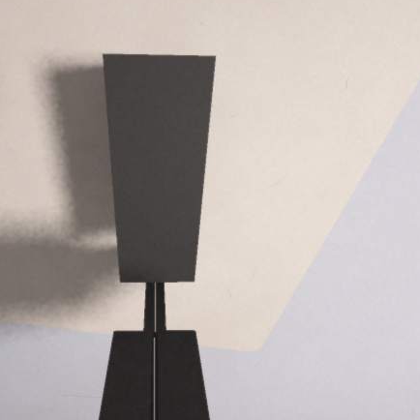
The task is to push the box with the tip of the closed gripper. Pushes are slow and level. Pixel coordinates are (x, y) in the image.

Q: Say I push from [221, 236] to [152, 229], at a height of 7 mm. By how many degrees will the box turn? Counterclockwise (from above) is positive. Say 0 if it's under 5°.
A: -22
